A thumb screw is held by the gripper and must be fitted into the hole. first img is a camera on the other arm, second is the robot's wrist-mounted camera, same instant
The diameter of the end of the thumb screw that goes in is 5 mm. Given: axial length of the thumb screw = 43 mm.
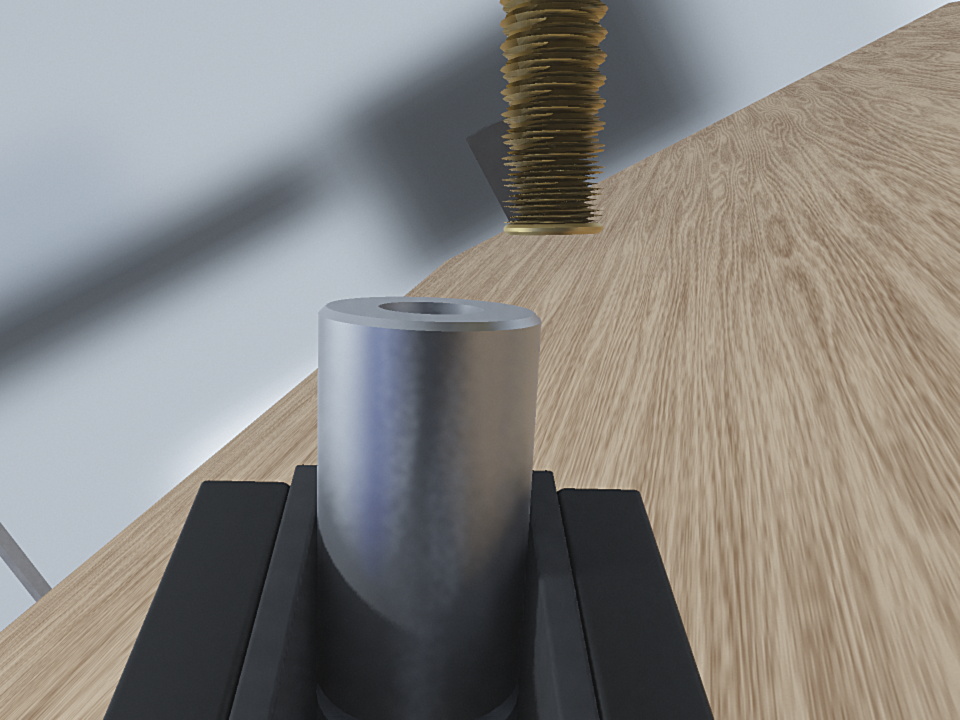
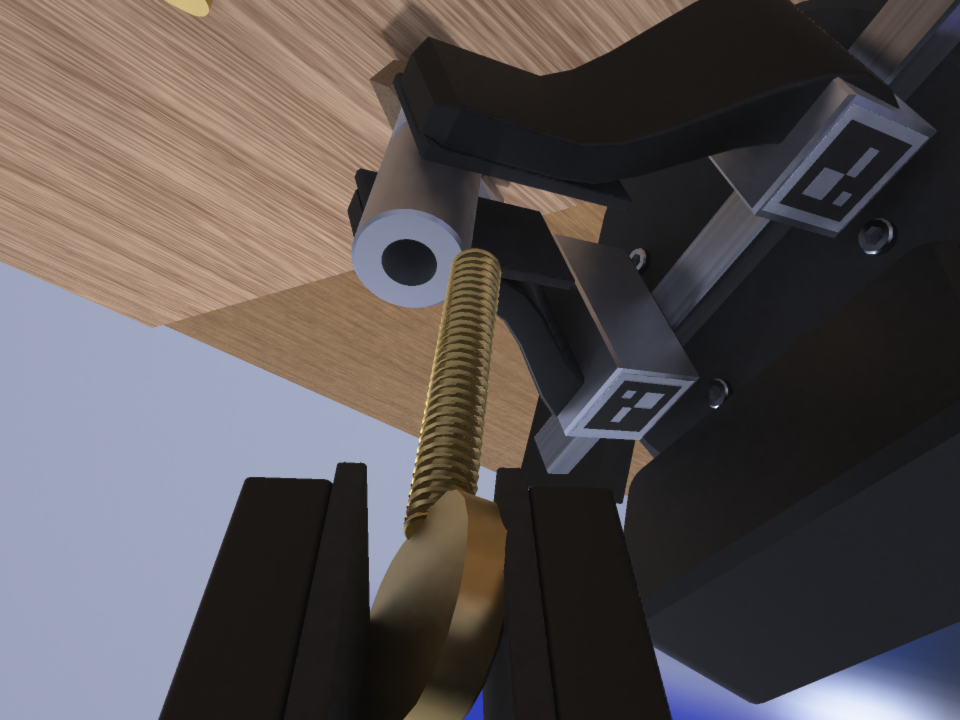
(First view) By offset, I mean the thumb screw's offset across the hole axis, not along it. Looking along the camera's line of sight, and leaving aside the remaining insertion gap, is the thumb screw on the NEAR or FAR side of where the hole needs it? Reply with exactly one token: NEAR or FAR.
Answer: NEAR

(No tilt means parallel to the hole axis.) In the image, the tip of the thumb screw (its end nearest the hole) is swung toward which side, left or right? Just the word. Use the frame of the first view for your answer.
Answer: right

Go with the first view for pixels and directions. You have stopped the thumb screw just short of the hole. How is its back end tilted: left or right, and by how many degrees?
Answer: Left, 4°

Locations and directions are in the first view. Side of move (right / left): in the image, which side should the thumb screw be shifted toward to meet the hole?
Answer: Left
